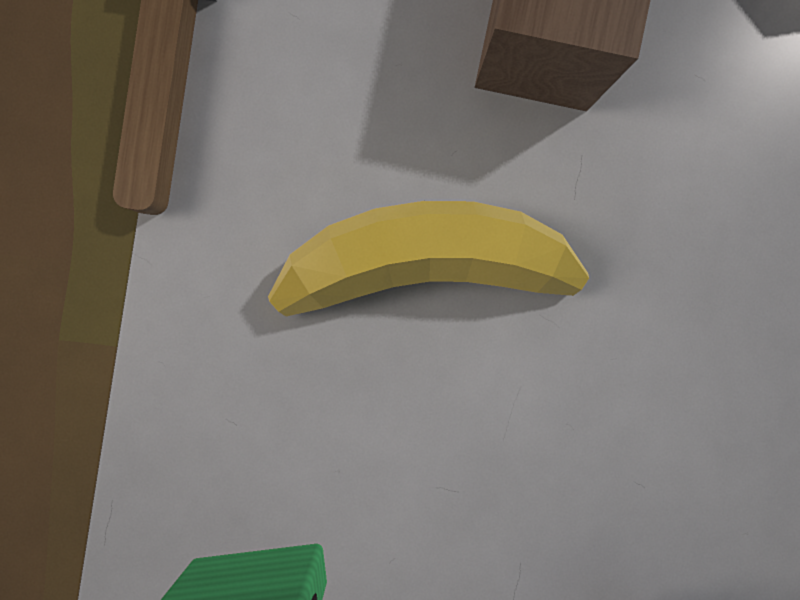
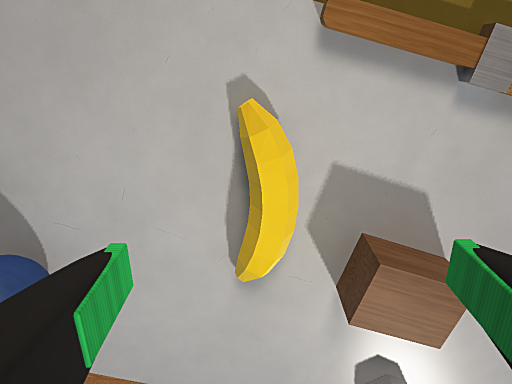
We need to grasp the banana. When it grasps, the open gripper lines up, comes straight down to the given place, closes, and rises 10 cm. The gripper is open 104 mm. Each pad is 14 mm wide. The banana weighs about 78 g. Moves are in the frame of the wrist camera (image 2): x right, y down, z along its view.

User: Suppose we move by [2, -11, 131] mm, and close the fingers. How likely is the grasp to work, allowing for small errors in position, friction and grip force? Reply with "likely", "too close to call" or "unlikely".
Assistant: too close to call
